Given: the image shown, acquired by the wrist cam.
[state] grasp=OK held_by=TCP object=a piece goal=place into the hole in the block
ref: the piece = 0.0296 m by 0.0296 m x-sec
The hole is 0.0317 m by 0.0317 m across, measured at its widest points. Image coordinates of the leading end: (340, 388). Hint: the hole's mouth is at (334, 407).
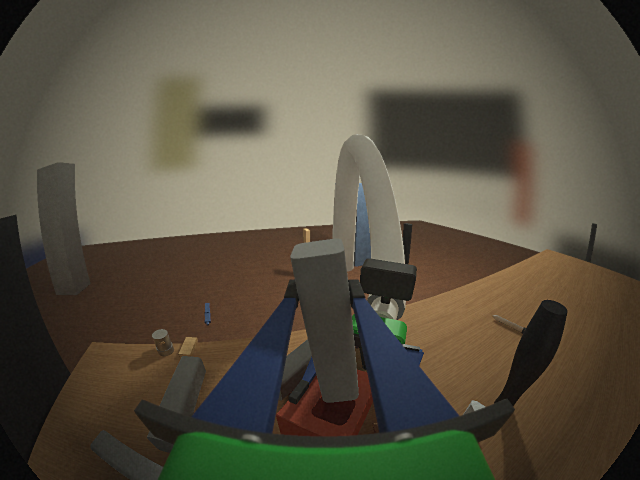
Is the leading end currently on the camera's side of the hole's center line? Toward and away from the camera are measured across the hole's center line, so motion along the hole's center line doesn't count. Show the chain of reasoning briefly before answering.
Leading end at (340, 388), hole at (334, 407)
Gap along the axis ≈ 19.3 mm
Pushed straight in, it lands at (338, 400)
Its miss has a component of 7.2 px away from the camera
Scale that way ≈ 0.86 px/mm
Offset = 7.2 / 0.86 = 8.4 mm
Answer: No
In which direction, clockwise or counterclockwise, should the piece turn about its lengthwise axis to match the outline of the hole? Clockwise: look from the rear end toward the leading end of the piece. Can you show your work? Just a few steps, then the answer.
Across its leading end, its midline runs from (322, 389) to (357, 385)
Matched to the hole, that would run from (324, 383) to (356, 391)
So it's rolled about 26° counterclockwise
Answer: Clockwise
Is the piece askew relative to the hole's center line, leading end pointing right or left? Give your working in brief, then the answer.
Leading end at (340, 388)
50 mm back along its center line: (333, 346)
If it were straight, that would be at (343, 344)
The difference has a component of 9.9 px left
At about 1.4 px/mm, that's 9.9 / 1.4 = 7.1 mm
Its rear end leans asin(7.1 / 50) = 8° that way, so its leading end points right
Answer: Right
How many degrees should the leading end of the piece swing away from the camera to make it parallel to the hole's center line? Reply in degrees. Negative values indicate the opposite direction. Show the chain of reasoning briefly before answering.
If it were straight, the piece would be seen about 40° from end-on
It's seen about 38° from end-on
Its rear end leans 40 - 38 = 2° towards the camera, so its leading end points away from the camera
Answer: -2
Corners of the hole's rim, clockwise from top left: (325, 390), (357, 400), (343, 427), (309, 413)
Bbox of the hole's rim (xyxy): [309, 390, 357, 427]
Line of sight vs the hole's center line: 35°
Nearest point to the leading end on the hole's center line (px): (335, 395)
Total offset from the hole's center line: 9.1 mm
